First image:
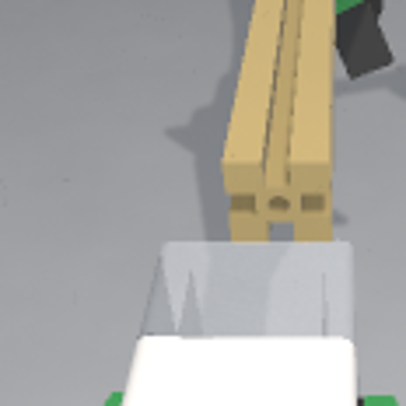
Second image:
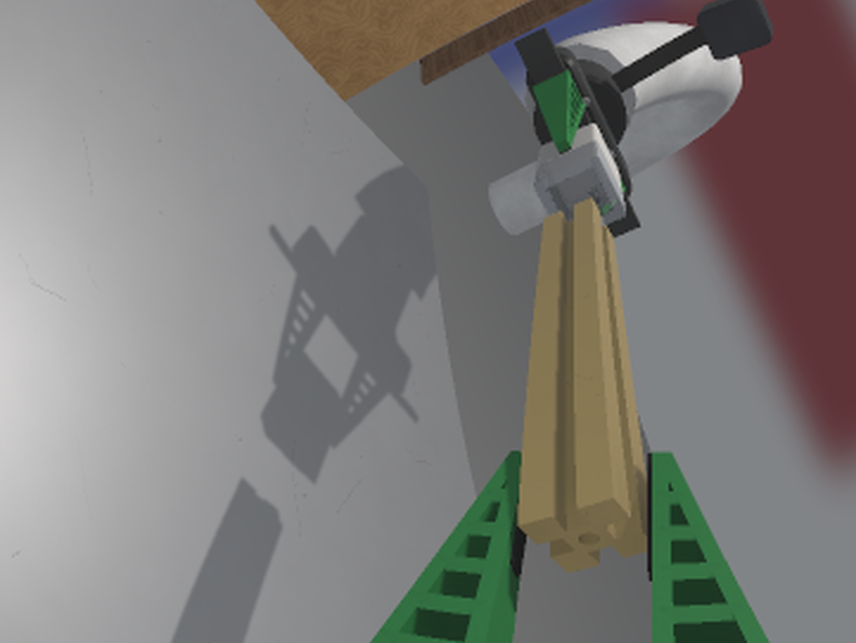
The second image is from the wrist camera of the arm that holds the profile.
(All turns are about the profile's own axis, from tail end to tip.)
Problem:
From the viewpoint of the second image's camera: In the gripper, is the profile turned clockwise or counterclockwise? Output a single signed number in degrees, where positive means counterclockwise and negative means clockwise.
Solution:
21.1
